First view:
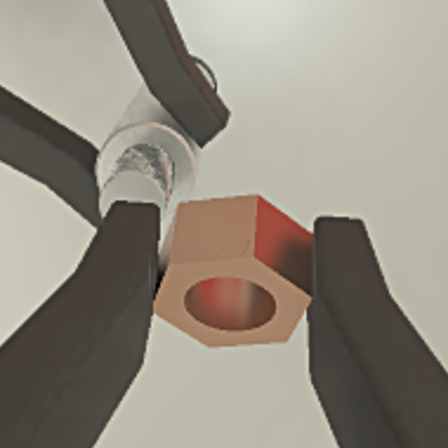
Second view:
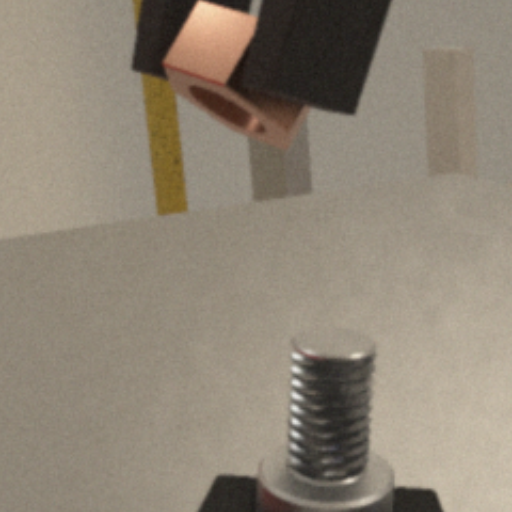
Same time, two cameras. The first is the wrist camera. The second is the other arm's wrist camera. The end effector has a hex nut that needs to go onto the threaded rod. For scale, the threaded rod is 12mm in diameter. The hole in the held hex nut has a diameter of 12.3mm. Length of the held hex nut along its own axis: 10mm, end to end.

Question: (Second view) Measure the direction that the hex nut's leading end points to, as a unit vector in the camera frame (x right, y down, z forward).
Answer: [-0.47, 0.87, -0.15]
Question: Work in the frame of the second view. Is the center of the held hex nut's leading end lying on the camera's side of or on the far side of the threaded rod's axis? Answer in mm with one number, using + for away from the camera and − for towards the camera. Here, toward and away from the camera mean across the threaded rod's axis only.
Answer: 10.5
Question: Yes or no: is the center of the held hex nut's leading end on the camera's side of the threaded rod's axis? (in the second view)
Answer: no
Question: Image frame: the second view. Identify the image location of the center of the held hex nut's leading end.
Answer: [227, 110]
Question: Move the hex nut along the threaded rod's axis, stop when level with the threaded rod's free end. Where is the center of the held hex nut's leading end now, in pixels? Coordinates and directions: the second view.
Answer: [221, 311]
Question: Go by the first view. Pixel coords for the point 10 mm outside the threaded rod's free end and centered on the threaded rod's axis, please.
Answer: [123, 223]
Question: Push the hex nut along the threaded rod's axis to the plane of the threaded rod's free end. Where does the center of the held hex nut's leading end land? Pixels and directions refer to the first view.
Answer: [240, 178]
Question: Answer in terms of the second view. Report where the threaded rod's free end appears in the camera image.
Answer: [334, 340]
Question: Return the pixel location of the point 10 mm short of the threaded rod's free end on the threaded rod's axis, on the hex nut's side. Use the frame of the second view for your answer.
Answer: [338, 270]
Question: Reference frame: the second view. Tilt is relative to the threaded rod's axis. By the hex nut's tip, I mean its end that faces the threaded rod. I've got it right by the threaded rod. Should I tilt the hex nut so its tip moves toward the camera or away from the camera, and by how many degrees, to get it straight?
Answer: Tip away from the camera, 22°
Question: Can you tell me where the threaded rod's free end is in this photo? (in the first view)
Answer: [132, 204]
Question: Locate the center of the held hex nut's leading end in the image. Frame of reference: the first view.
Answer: [236, 240]
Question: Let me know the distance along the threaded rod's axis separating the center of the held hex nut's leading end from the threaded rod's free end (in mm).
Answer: 29.4 mm
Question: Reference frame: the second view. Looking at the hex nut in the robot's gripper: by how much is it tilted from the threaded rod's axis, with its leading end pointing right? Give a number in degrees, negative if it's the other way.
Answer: -26
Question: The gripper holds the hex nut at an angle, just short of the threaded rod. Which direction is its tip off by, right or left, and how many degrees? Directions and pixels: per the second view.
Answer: Left, 26 degrees
